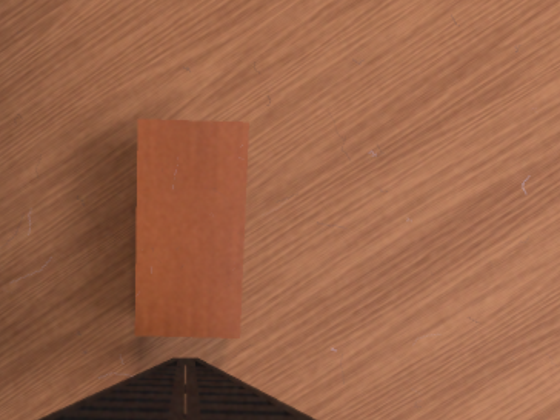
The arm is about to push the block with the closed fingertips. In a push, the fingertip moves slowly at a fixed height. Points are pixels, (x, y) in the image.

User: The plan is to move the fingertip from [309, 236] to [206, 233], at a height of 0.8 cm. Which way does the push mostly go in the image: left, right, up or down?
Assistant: left

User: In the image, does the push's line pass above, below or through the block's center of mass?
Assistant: Through it

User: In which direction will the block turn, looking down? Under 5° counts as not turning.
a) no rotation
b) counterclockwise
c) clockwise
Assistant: a
